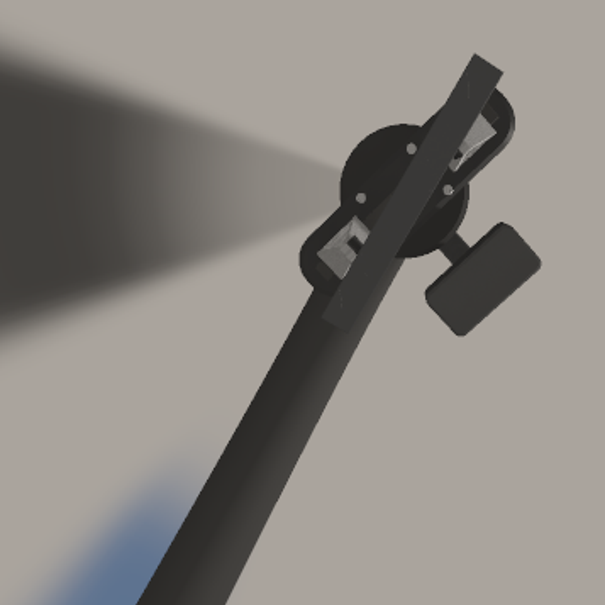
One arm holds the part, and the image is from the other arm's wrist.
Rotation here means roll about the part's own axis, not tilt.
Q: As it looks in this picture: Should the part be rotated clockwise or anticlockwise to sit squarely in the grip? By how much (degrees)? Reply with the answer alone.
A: clockwise, 16°

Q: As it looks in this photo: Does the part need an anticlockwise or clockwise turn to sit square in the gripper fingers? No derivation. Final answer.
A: clockwise

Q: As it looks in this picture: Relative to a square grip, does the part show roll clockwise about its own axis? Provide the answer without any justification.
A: no
